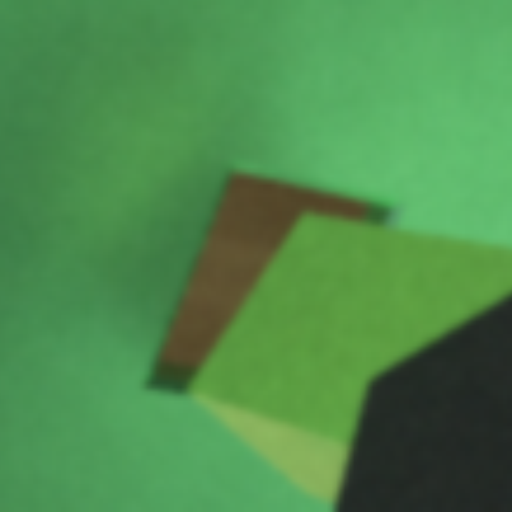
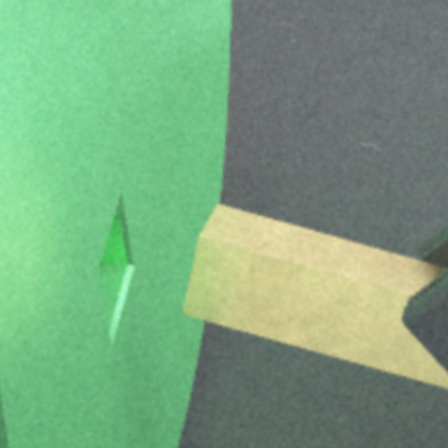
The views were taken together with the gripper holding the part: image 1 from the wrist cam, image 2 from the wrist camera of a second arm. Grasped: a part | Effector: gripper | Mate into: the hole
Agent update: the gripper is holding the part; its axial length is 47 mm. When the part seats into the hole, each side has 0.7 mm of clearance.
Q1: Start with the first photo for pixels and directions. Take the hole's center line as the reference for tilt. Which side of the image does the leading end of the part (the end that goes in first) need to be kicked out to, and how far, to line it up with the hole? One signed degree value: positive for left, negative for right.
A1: -9°
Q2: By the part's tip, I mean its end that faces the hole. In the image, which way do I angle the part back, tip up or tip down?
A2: Tip up
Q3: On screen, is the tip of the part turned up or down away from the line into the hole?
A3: down
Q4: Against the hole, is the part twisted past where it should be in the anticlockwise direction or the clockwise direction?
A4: clockwise
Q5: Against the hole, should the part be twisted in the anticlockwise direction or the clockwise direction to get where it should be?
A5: anticlockwise
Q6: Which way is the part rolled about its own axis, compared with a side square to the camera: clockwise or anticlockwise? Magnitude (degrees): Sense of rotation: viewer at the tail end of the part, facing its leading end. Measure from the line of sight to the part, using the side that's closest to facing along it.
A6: Clockwise, 19°
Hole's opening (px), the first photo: (281, 289)
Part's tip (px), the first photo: (305, 350)
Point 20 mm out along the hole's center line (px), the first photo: (412, 406)
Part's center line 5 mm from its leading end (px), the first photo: (352, 362)
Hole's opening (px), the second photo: (116, 267)
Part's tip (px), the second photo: (200, 258)
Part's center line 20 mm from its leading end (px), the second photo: (366, 305)
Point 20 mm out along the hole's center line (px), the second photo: (287, 280)
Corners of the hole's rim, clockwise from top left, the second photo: (121, 198), (132, 266), (112, 337), (100, 269)
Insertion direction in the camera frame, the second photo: [-0.99, -0.08, 0.07]
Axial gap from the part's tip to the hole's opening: 10 mm
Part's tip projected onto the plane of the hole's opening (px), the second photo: (119, 252)
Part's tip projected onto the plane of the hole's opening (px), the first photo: (250, 298)
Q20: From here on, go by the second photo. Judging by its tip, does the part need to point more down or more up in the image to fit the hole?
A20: down
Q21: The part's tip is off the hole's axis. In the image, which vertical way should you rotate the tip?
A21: Down
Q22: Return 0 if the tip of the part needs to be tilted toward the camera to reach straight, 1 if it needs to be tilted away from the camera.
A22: 1
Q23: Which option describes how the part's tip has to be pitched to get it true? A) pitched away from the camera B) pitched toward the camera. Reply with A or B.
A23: A
